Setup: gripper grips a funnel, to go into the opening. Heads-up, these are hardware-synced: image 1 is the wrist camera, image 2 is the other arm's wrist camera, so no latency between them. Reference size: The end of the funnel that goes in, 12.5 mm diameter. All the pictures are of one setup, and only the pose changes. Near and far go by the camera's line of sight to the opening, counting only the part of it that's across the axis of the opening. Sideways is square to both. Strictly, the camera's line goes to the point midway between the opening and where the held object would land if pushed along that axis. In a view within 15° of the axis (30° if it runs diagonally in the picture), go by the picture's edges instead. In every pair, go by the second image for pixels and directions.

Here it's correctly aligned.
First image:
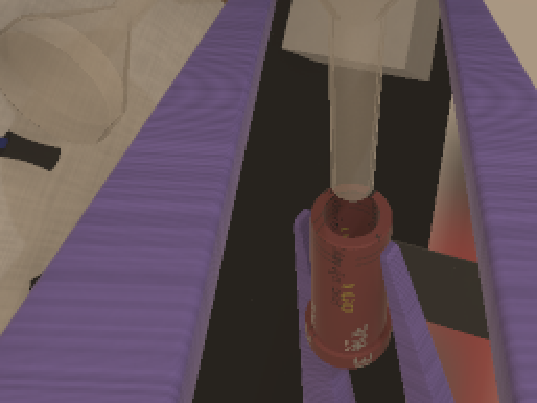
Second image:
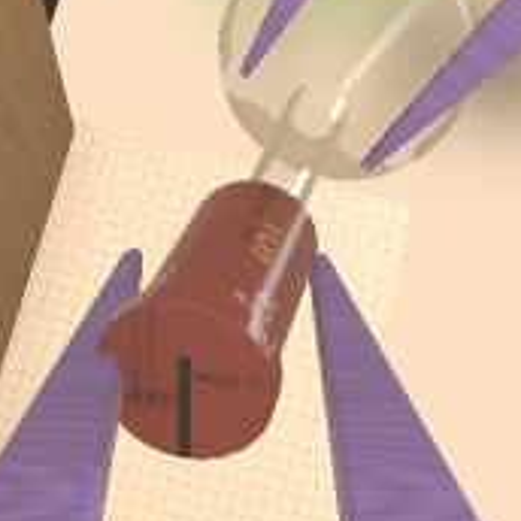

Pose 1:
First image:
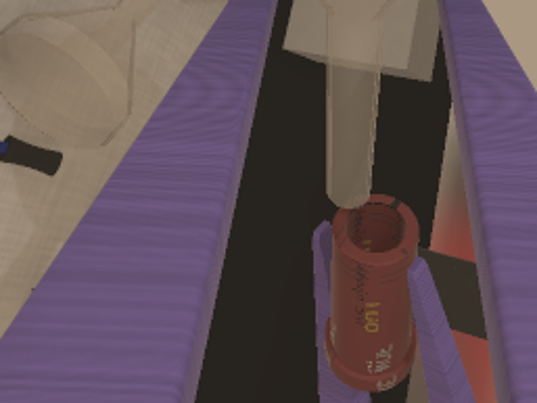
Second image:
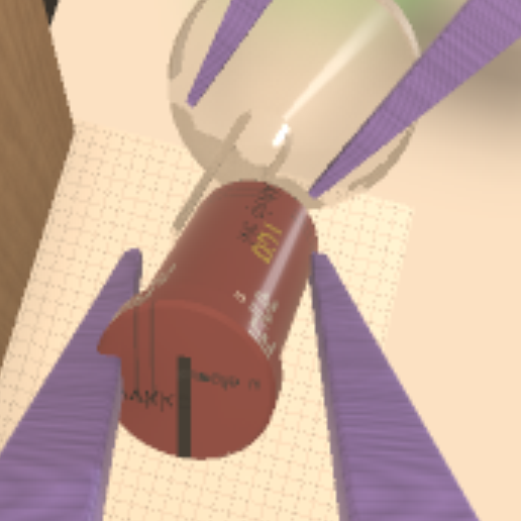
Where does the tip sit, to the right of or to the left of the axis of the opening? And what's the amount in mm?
Left, 7.4 mm
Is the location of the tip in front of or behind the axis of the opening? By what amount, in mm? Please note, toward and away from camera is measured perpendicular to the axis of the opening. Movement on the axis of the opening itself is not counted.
Behind, 5.8 mm
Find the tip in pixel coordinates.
(201, 236)
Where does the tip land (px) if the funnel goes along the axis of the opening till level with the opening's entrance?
(197, 244)
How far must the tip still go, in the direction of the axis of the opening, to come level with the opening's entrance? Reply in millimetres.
2.9 mm

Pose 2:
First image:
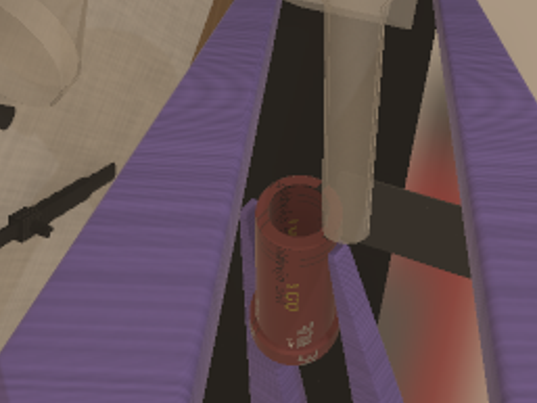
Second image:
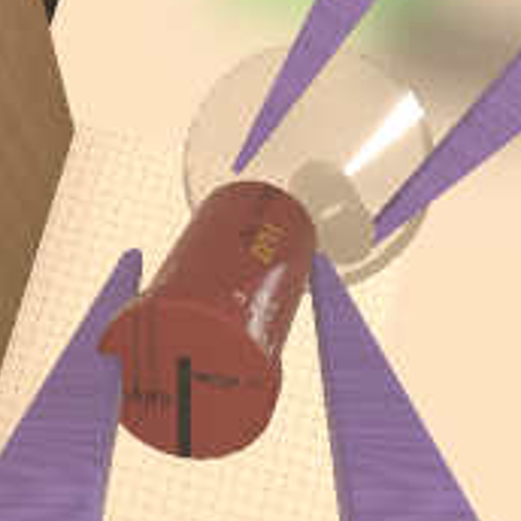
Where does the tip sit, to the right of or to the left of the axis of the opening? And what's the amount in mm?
Right, 12.2 mm
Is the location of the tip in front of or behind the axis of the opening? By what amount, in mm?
In front, 4.4 mm
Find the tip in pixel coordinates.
(343, 233)
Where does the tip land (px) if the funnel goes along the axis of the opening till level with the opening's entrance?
(339, 245)
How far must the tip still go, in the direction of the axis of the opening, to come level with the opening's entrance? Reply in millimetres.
4.3 mm

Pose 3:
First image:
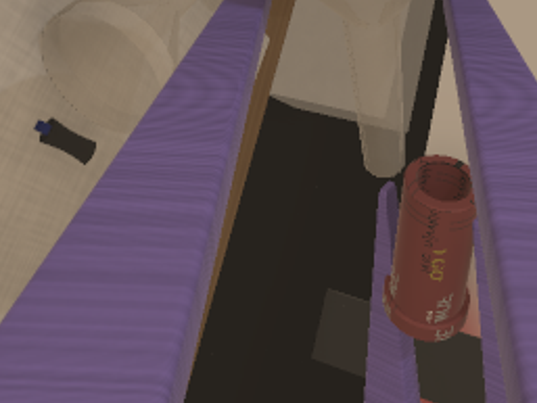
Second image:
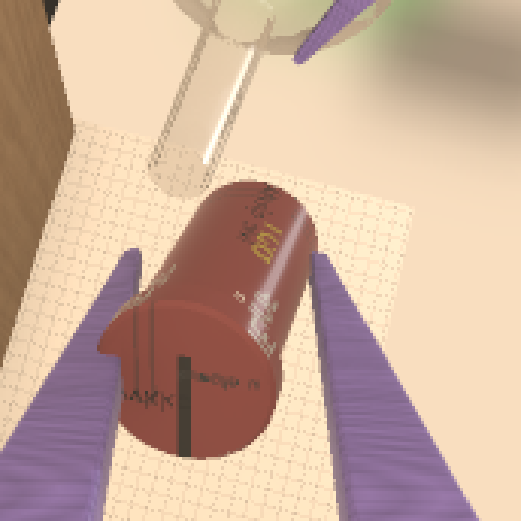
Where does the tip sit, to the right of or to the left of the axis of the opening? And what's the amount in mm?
Left, 15.1 mm
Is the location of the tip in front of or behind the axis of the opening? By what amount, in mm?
In front, 0.8 mm
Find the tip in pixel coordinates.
(179, 173)
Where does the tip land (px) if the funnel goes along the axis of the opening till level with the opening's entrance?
(172, 183)
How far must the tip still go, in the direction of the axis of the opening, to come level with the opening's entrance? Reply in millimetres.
4.0 mm
